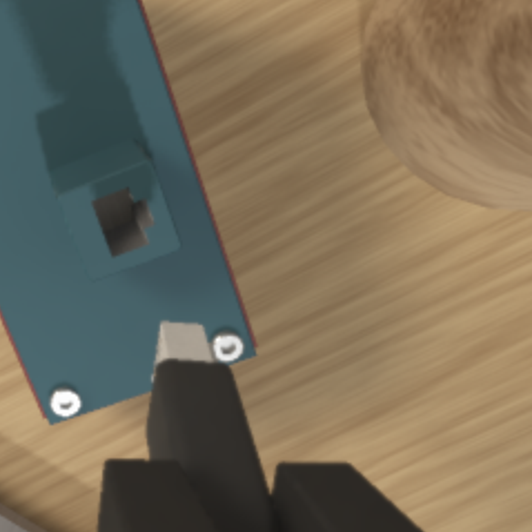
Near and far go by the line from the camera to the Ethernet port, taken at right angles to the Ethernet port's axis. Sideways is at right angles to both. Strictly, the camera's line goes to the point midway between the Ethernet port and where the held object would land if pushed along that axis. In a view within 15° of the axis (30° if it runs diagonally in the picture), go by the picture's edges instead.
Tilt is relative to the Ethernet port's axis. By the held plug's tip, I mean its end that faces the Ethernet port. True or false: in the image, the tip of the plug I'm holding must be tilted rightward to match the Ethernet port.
False
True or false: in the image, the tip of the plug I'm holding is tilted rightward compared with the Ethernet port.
True
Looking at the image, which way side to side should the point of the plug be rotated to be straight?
Left
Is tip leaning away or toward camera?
toward
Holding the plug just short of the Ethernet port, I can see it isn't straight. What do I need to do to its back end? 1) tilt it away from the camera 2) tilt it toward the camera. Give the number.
2
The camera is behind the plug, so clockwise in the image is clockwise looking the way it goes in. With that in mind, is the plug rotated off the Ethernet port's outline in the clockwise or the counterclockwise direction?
It's rotated off in the clockwise direction.
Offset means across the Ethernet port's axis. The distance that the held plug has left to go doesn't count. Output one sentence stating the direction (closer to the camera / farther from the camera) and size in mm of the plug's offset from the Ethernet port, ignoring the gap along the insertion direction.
The plug is 15 mm farther from the camera.
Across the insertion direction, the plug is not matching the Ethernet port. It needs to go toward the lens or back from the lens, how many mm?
Toward the lens, 15 mm.
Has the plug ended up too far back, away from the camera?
Yes
